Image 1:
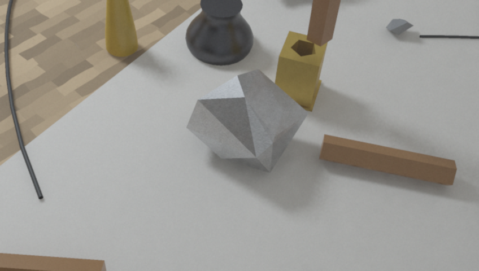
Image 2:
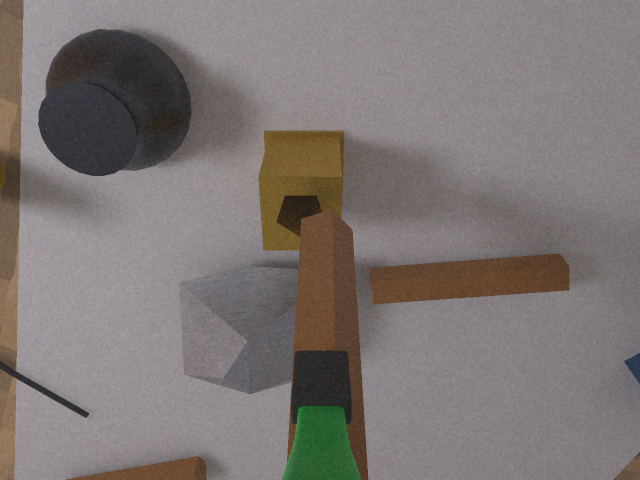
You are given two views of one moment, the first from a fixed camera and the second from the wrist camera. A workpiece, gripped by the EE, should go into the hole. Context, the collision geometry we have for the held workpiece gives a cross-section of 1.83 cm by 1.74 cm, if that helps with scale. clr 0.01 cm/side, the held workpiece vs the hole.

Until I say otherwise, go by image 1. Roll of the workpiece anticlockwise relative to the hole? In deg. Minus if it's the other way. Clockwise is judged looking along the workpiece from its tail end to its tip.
21
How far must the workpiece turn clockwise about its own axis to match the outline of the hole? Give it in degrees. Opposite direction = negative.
21
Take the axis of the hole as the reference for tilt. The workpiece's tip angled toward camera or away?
away
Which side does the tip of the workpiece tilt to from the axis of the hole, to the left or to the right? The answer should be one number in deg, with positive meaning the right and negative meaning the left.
1
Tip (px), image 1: (318, 36)
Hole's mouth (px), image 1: (304, 48)
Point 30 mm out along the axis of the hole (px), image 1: (310, 14)
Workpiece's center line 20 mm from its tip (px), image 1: (322, 16)
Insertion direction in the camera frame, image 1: [-0.07, 0.66, 0.75]
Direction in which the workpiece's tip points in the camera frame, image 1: [-0.02, 0.54, 0.84]
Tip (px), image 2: (324, 231)
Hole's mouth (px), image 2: (301, 215)
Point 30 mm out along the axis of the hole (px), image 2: (297, 259)
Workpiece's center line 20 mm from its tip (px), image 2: (324, 270)
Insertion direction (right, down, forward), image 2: [0.00, -0.51, 0.86]
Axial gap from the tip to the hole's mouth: 13.1 mm
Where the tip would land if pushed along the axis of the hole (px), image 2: (324, 213)
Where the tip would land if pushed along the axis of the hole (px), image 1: (315, 50)
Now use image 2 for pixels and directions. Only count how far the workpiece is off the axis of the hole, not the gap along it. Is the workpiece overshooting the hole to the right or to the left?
right
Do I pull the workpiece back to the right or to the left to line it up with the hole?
left
